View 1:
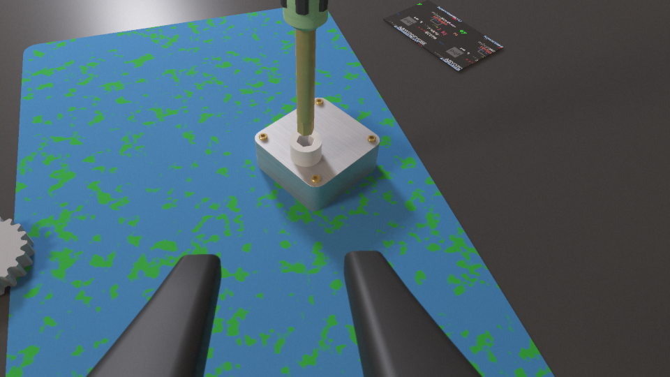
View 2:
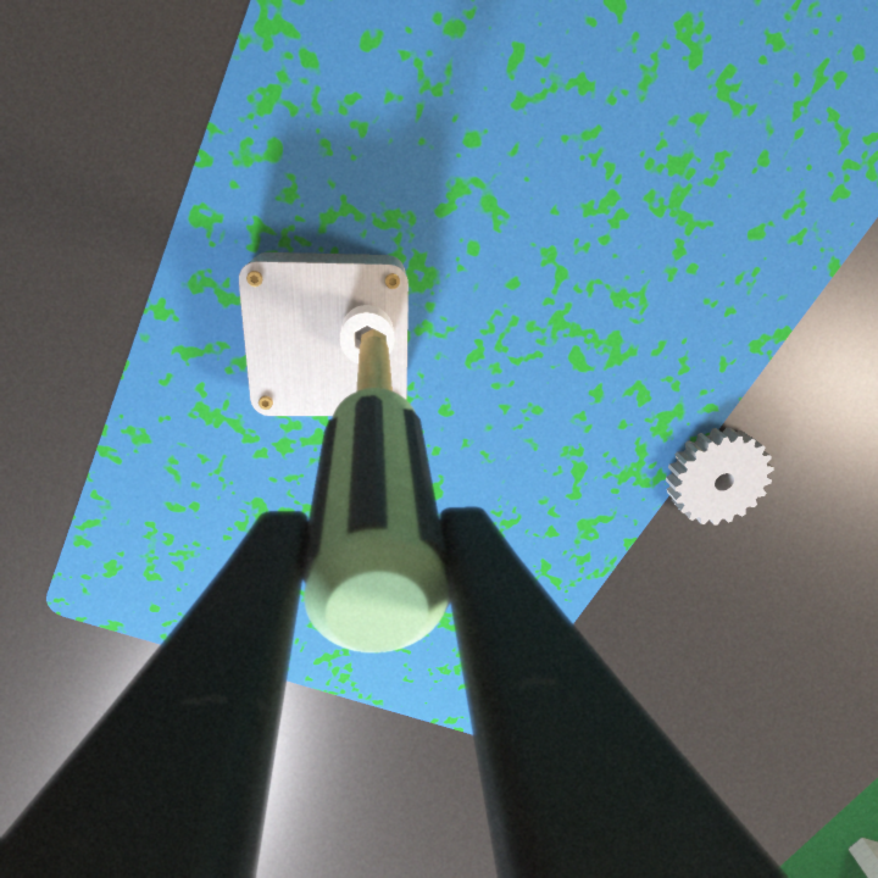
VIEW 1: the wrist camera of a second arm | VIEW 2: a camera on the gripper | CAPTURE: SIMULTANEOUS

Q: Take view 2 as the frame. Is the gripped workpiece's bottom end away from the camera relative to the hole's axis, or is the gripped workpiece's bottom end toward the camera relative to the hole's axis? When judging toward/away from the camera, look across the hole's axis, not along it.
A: toward
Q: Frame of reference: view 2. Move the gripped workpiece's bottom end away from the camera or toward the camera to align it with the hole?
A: away
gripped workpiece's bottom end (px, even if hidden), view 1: (305, 131)
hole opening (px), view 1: (305, 140)
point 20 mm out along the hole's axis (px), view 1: (305, 113)
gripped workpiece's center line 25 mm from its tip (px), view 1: (305, 95)
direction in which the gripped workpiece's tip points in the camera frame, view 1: [-0.05, 0.63, 0.77]
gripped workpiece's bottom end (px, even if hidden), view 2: (373, 341)
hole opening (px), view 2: (367, 339)
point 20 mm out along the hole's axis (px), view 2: (366, 357)
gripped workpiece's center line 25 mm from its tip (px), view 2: (374, 366)
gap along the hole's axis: 10.1 mm
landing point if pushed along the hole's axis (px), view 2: (373, 333)
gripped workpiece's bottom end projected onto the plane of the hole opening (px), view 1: (305, 144)
